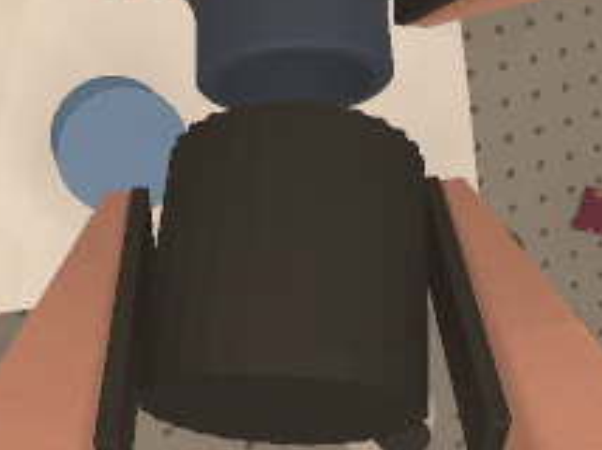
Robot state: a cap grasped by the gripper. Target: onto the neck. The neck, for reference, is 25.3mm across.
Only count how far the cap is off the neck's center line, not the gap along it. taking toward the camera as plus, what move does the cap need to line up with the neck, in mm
+3 mm
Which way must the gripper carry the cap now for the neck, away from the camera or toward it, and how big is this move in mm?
Toward the camera, 3 mm.
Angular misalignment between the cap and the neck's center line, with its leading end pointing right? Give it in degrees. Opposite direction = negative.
+5
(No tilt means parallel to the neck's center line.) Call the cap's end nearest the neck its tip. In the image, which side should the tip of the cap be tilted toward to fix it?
Left
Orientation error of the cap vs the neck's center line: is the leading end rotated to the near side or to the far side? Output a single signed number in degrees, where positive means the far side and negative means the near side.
+14
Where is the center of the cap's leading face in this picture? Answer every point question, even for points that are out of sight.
(296, 170)
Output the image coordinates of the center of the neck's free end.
(295, 85)
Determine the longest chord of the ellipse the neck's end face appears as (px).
191 px
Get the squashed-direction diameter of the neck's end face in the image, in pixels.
69 px
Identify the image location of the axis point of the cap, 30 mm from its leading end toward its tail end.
(280, 399)
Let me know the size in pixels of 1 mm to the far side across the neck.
2.9
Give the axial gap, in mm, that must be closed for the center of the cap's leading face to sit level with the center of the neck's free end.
10 mm
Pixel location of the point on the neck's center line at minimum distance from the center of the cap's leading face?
(299, 163)
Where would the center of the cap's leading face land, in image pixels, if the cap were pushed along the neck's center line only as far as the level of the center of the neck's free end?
(293, 93)
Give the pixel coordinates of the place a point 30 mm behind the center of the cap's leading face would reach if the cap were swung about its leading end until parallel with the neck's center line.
(306, 408)
